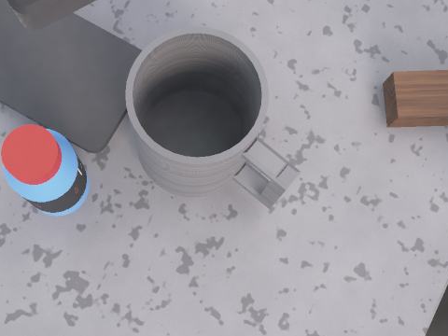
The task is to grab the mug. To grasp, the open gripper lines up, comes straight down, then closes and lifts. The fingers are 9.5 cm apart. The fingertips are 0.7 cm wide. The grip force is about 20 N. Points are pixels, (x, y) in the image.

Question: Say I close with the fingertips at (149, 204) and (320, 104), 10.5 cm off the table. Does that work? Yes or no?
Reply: No
